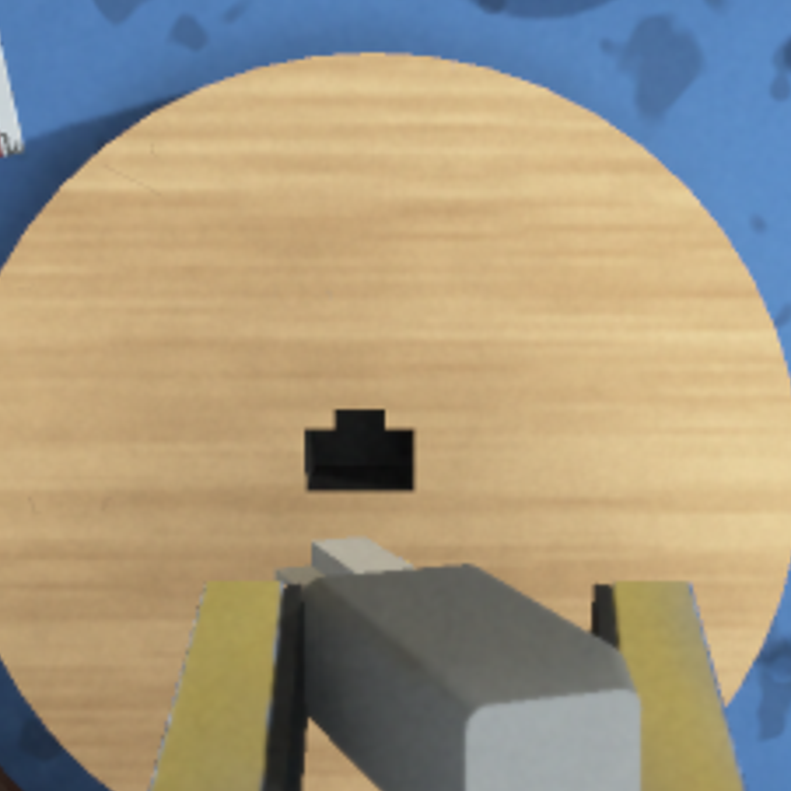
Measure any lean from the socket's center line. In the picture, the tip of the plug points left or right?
left
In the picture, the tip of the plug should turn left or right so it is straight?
right
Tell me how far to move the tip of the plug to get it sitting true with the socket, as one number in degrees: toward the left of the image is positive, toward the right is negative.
-20.6°
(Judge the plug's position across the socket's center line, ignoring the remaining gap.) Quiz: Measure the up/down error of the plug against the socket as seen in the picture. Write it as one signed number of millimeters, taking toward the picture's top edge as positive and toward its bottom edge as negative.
-3.5 mm
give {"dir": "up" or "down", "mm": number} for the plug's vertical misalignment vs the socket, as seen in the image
{"dir": "down", "mm": 3.5}
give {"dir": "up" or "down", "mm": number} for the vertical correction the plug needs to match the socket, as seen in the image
{"dir": "up", "mm": 3.5}
